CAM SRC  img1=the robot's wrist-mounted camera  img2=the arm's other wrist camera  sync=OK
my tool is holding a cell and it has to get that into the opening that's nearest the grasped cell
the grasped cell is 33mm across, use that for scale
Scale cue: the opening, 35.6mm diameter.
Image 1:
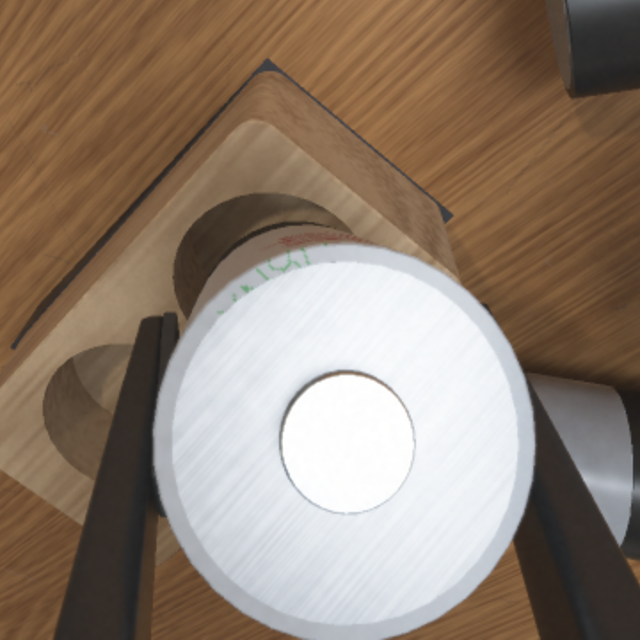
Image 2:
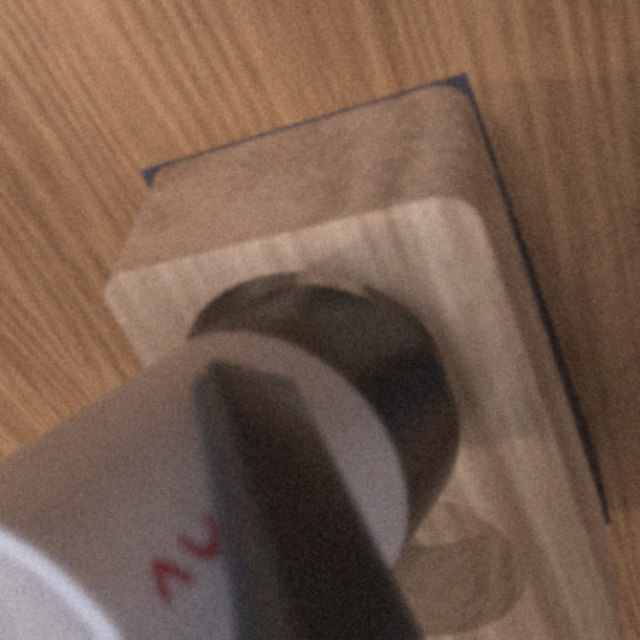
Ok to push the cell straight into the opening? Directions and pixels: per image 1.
No. Swing the cell's tail end 3.8° left and 26.1° to the far side, pivoting on its tip. Move the cell 5.2 mm left. Then slide it straight in.
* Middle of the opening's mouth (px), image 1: x=271, y=283
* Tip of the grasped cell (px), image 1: x=297, y=321
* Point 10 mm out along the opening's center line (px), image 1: x=266, y=315
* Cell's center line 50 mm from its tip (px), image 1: x=331, y=403
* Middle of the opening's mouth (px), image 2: x=310, y=374
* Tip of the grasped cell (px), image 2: x=327, y=408
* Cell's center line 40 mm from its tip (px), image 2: x=154, y=572
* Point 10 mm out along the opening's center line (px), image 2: x=302, y=426
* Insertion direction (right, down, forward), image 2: [0.27, -0.57, 0.78]
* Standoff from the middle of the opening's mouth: 10.3 mm
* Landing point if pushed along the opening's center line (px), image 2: x=333, y=353
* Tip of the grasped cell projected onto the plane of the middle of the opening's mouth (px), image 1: x=299, y=287

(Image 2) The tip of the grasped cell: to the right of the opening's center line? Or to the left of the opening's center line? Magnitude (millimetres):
Right, 2.7 mm

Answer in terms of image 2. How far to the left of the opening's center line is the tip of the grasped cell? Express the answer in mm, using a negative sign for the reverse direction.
-2.7
